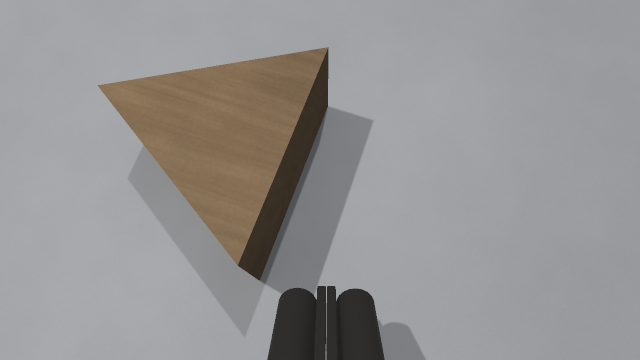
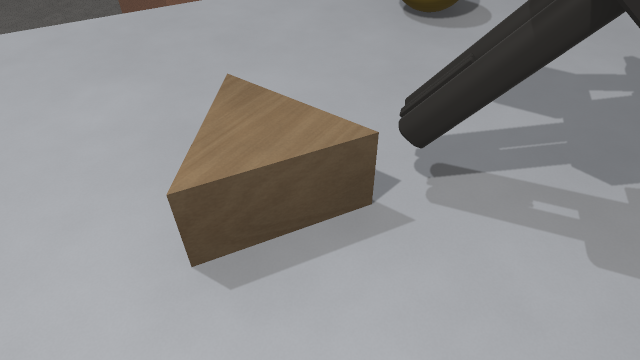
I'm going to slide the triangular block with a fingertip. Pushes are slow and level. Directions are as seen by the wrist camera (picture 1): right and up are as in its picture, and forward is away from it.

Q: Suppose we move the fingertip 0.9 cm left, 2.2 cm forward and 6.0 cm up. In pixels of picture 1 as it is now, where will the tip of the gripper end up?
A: (298, 108)

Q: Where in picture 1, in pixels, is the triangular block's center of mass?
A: (234, 149)

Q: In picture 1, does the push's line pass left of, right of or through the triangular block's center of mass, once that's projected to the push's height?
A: Right of it

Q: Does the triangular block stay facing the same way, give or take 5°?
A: No
